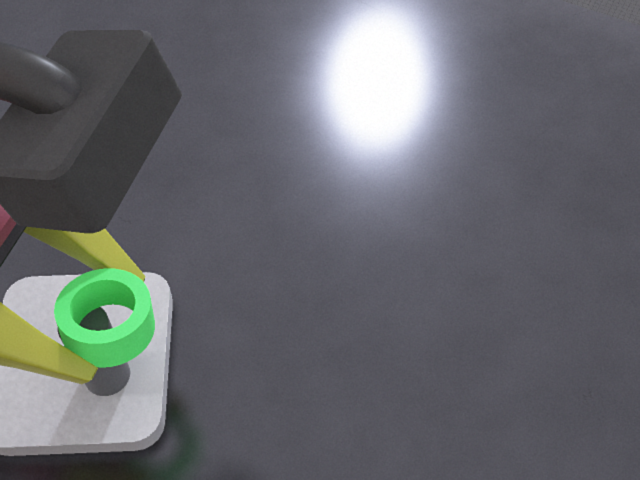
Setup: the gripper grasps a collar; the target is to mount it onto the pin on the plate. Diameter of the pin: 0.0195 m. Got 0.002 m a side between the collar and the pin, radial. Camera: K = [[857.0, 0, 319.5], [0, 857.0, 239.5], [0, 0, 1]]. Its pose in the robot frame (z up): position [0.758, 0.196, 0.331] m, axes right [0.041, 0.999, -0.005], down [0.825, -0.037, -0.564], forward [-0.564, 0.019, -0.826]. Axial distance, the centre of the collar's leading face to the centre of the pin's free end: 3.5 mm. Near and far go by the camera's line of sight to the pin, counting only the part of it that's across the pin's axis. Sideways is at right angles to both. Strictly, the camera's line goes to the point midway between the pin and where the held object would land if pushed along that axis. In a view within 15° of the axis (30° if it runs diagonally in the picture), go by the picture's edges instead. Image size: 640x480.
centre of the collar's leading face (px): [108, 329]
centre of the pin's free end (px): [83, 324]
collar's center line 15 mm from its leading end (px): [102, 305]
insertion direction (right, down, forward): [0.01, 0.56, 0.83]
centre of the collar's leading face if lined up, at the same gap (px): [81, 320]
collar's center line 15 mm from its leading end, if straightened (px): [100, 309]
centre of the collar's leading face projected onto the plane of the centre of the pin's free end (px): [110, 333]

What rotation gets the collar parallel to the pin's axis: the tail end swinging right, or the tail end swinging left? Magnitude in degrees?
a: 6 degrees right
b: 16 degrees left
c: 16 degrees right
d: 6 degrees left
d

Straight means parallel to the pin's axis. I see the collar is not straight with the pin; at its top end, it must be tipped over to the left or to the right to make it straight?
It must be tipped to the left.

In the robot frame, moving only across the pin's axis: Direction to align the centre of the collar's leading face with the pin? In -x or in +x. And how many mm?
-x, 4 mm

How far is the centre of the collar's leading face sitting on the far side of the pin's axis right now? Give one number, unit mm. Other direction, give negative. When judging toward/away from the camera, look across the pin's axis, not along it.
-9

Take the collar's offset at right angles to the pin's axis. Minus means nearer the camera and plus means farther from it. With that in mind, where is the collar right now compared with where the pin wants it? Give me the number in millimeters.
-9 mm

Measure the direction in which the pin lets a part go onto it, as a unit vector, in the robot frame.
[0.00, 0.00, -1.00]

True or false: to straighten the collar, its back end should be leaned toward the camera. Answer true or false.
true

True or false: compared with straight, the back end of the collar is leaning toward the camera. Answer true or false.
false
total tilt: 8 degrees
